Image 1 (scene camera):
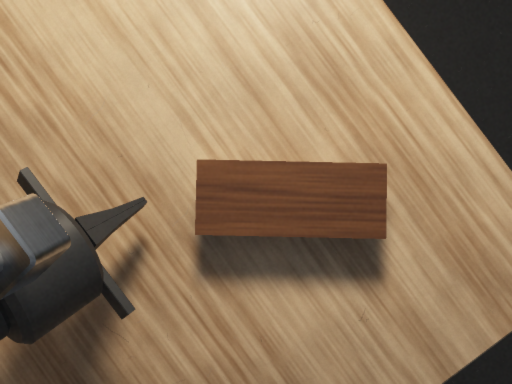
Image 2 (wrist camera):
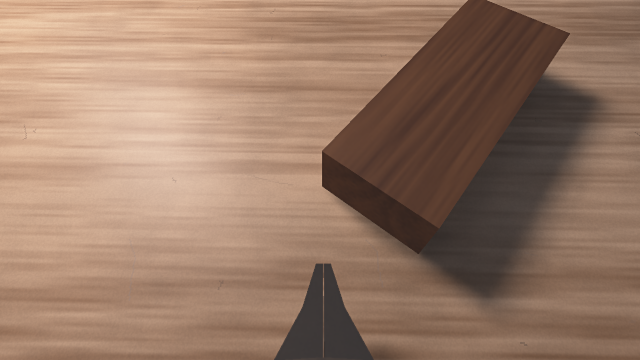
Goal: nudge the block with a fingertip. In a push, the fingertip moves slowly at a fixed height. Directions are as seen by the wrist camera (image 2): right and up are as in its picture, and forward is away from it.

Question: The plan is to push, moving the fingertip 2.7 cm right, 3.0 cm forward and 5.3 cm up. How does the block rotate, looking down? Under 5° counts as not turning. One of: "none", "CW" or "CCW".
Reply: CW

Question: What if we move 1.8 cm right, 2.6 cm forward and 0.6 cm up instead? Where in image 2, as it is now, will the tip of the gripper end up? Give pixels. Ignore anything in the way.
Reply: (366, 243)

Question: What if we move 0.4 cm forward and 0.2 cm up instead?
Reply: (323, 265)
